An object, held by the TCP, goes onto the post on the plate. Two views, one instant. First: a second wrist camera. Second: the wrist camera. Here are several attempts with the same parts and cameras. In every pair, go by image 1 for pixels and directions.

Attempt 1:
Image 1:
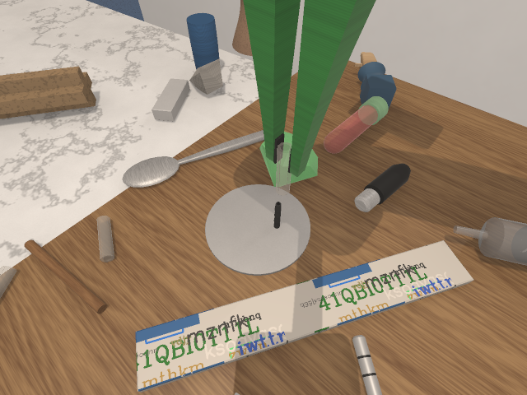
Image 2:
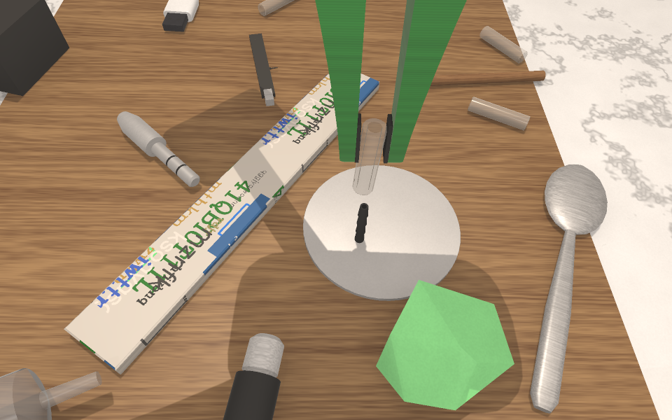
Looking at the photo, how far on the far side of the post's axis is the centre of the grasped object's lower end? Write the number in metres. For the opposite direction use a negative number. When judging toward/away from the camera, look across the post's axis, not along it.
-0.0003
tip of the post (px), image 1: (278, 203)
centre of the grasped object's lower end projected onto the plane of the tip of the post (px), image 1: (281, 204)

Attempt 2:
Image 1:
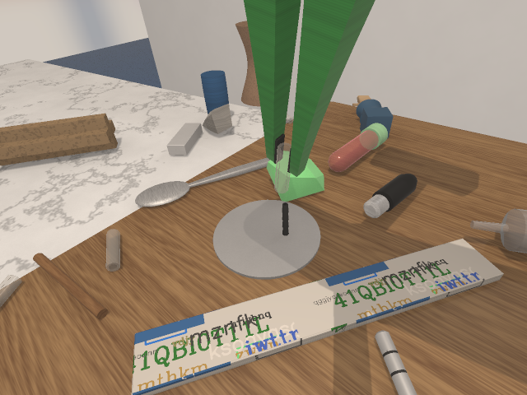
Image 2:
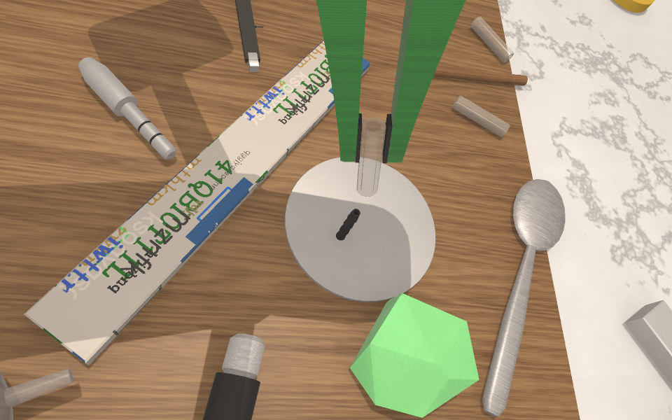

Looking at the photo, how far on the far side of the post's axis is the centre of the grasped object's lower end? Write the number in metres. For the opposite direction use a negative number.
-0.0024
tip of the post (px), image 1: (285, 204)
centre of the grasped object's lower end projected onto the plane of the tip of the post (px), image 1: (281, 207)
